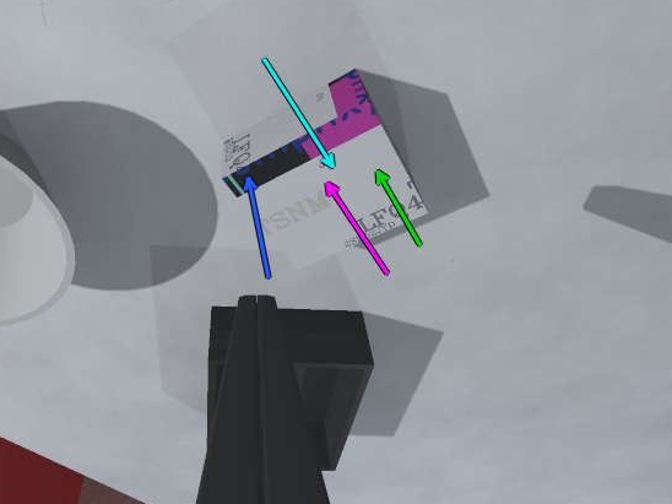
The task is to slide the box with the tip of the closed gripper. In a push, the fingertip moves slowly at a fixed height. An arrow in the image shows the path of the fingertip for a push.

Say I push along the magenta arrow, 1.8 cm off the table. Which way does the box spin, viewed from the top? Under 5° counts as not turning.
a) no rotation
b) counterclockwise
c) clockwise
a
